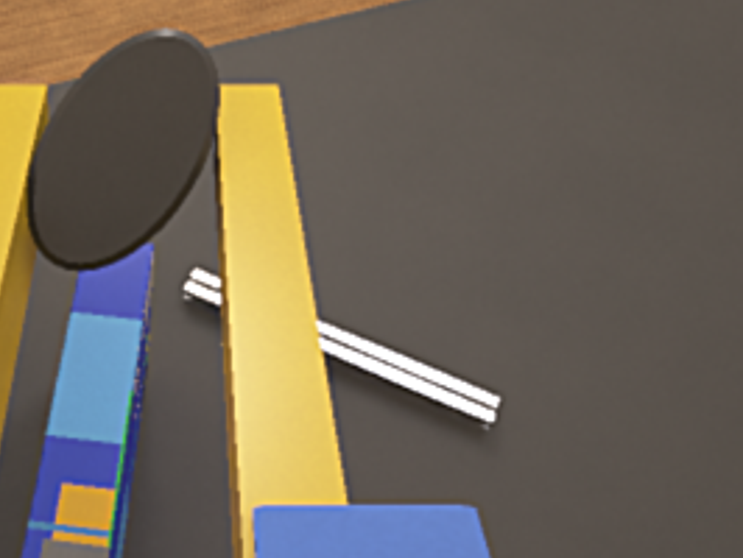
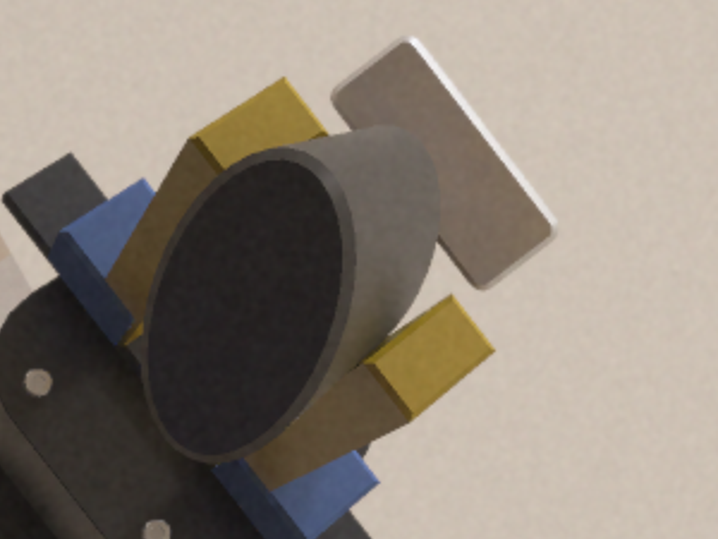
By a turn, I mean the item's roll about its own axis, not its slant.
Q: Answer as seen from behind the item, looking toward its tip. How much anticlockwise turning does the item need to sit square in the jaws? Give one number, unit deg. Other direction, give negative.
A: 31
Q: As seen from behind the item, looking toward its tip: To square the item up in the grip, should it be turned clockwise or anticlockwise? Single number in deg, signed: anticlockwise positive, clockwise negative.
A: 31
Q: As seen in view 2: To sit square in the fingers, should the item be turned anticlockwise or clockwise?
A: Clockwise
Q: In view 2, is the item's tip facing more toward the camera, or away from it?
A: Toward
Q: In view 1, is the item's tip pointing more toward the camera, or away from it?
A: Away
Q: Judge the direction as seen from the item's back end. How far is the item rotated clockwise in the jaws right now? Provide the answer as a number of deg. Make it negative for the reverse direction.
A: 31
